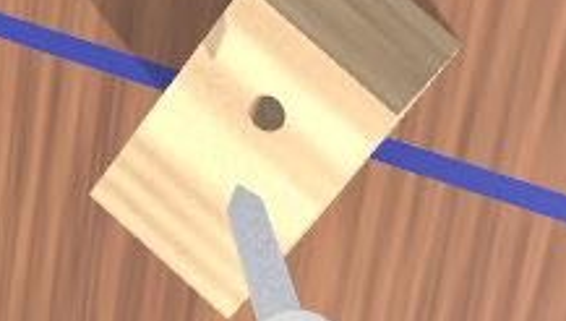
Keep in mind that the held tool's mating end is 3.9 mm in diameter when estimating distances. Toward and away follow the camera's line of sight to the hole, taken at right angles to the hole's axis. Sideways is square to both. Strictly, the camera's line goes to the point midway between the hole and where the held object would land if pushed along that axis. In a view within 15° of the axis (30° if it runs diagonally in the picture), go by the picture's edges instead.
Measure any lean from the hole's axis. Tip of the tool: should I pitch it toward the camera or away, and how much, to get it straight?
Toward, 25°

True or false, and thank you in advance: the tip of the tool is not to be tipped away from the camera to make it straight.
True

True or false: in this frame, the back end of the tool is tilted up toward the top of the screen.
False

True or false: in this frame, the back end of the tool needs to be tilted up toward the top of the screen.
True

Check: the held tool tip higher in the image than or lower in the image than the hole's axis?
lower

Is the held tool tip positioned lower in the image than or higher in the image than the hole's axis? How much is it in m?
0.0037 m lower

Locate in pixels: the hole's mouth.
(267, 113)

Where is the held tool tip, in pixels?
(238, 186)

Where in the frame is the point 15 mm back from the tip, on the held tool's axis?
(259, 252)

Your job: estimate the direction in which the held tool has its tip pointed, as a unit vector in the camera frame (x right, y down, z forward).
[-0.26, -0.22, 0.94]

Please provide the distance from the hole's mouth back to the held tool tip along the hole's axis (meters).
0.0103

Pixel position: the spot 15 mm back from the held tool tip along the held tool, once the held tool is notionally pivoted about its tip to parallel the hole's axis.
(169, 252)

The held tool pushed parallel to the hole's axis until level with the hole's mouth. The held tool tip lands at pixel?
(279, 147)
